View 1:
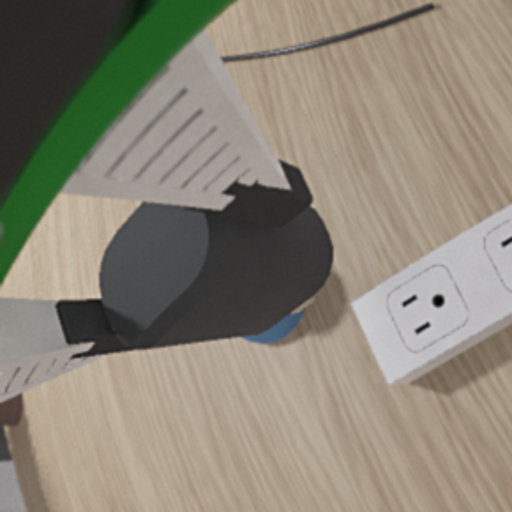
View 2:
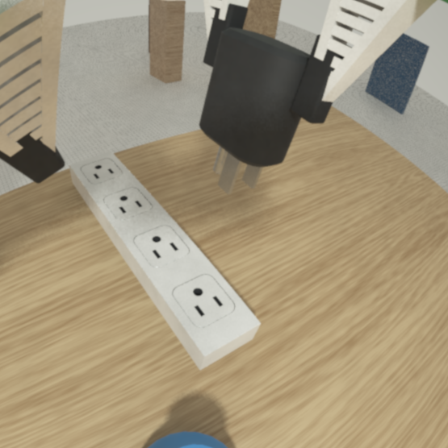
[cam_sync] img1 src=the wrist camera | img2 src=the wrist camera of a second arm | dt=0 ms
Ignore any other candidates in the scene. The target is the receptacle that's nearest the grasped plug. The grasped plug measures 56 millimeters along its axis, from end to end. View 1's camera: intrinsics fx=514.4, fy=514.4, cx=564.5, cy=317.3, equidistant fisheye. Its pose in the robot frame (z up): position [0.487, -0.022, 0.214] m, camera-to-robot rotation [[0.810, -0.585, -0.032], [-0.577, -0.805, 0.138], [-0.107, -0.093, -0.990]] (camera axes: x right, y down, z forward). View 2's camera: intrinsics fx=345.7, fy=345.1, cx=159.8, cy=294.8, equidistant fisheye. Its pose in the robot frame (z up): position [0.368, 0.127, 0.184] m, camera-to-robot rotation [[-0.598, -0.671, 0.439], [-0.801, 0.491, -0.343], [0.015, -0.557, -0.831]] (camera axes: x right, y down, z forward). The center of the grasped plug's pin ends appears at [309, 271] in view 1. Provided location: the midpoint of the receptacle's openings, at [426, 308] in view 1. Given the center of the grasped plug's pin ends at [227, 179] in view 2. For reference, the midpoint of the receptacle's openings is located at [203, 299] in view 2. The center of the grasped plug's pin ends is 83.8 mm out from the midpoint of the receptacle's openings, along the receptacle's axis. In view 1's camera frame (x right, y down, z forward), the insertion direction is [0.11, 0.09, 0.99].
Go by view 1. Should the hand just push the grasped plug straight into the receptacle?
Not yet. Swing the grasped plug's back end 7° toward the top of the picture and 6° further from the camera, pivoting on its leading end. Then guide it straight in.
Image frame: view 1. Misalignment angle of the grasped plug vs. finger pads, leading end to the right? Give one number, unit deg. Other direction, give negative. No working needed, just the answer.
0
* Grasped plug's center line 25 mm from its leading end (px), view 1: [252, 267]
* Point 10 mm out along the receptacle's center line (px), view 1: [416, 305]
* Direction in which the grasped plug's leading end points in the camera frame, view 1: [0.04, -0.04, 1.00]
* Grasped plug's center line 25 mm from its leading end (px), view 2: [246, 123]
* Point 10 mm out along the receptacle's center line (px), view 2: [205, 289]
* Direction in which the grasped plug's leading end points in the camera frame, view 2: [-0.15, 0.60, 0.78]
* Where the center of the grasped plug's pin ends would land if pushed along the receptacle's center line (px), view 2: [203, 299]
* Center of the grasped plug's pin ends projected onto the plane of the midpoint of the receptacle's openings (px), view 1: [426, 308]
